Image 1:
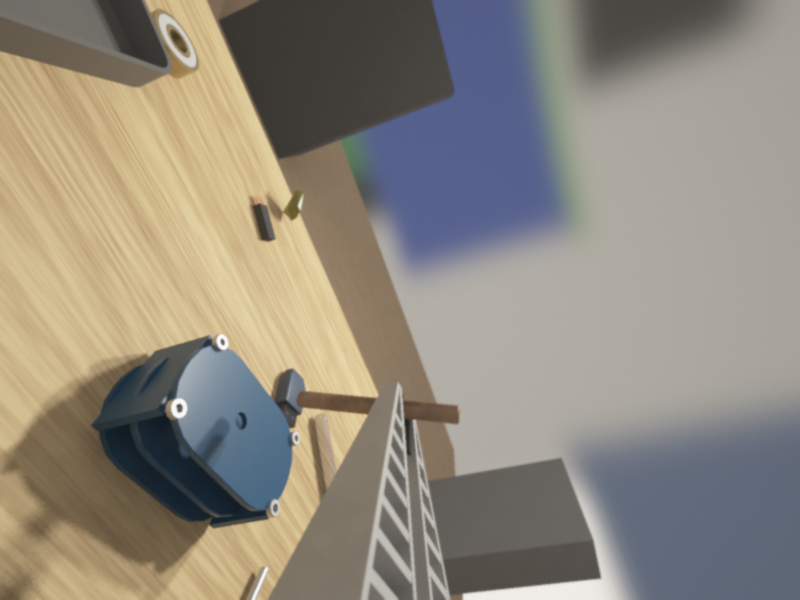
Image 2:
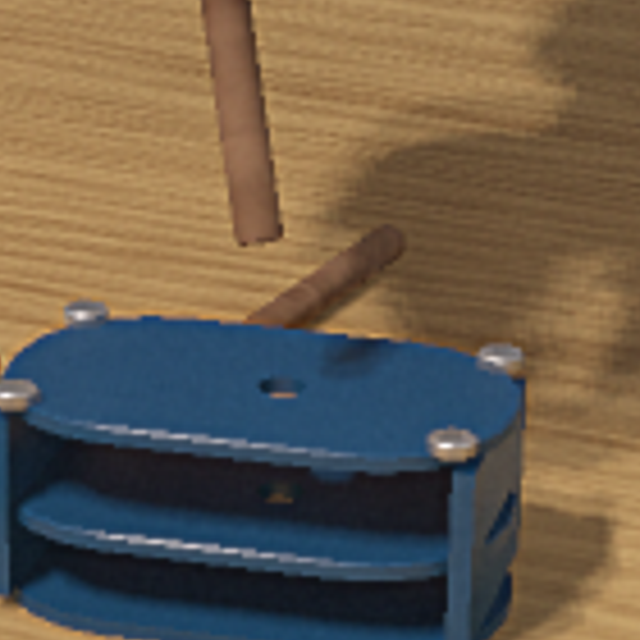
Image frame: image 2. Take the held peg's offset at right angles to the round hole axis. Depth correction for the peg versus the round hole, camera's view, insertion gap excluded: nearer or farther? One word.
farther
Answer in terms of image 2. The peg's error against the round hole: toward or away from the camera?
Toward
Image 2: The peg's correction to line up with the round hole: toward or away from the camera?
Away
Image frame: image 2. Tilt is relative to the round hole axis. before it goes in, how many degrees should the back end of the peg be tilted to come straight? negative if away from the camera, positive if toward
+14°
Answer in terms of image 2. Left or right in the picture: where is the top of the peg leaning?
Left
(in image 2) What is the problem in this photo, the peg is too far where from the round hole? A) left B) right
A
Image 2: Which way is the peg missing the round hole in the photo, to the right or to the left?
It's missing it to the left.
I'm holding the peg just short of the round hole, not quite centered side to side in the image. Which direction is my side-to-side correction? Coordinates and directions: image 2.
Rightward.
